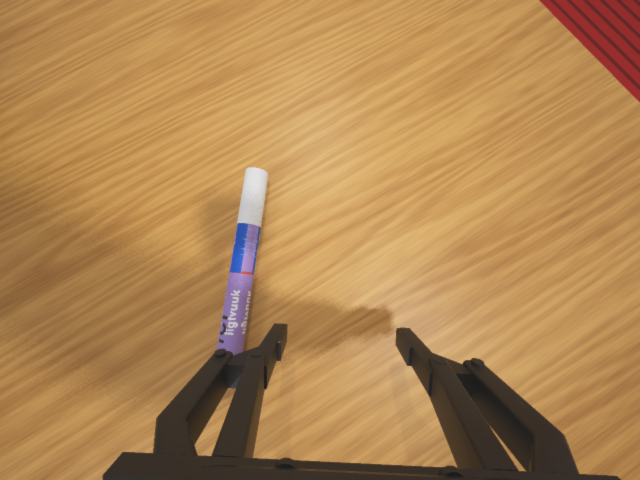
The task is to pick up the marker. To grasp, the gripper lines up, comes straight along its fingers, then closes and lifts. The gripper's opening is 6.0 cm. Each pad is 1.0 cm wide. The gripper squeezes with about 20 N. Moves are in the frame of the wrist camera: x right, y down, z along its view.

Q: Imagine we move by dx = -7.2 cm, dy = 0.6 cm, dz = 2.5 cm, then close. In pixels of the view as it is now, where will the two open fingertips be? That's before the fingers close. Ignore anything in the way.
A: [184, 326] and [274, 329]

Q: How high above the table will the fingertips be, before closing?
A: 0.6 cm

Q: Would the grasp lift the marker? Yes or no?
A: Yes
